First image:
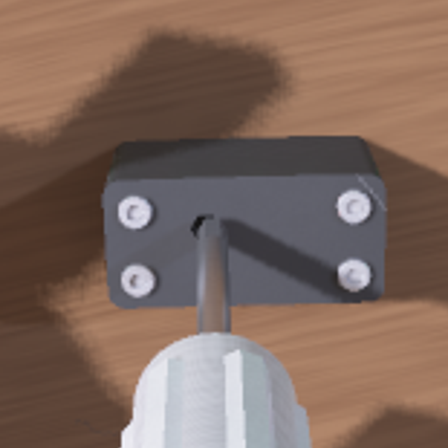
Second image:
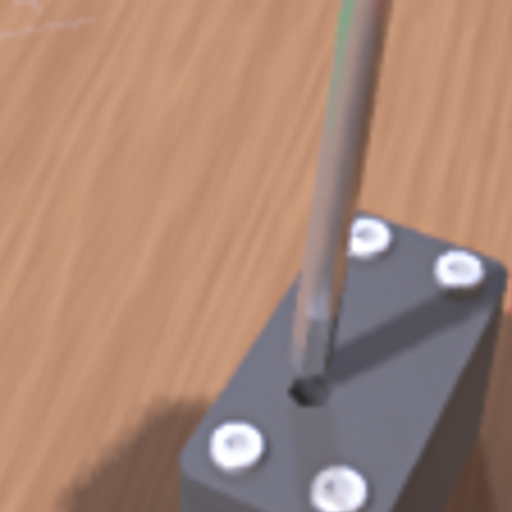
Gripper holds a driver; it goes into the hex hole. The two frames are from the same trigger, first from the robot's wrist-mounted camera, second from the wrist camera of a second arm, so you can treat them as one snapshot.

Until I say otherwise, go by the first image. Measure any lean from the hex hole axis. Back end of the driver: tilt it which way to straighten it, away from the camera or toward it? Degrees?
Toward the camera, 2.7°
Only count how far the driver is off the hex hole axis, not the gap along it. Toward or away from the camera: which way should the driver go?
Away from the camera
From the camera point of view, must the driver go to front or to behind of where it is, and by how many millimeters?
To behind, 0.8 mm
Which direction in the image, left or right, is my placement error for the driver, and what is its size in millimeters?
Right, 1.2 mm
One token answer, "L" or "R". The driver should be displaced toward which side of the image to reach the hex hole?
L
